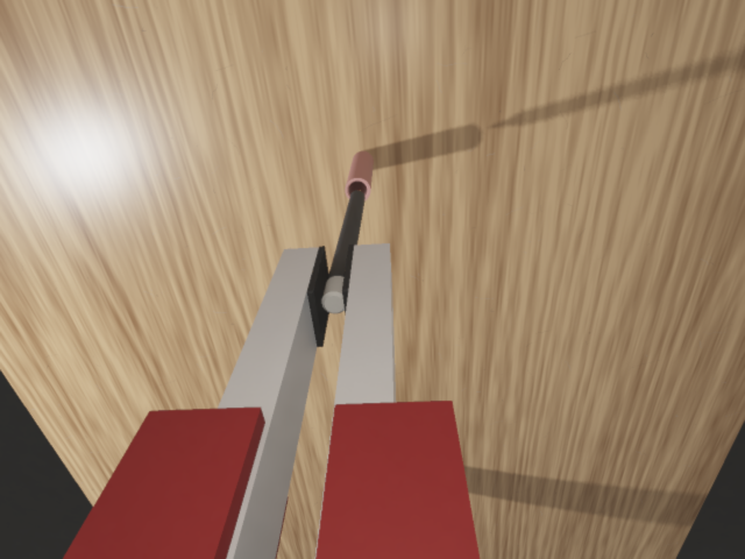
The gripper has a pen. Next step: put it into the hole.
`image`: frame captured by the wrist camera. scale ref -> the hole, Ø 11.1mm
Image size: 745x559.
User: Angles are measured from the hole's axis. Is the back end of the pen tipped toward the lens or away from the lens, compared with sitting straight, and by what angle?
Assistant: Toward the lens, 2.0°

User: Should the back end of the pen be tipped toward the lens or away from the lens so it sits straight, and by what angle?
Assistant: Away from the lens, 2.0°

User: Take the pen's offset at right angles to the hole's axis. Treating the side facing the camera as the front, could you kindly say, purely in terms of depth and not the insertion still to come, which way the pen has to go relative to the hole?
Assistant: Toward the back

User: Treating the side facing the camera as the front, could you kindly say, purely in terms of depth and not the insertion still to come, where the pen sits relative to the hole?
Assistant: In front of it
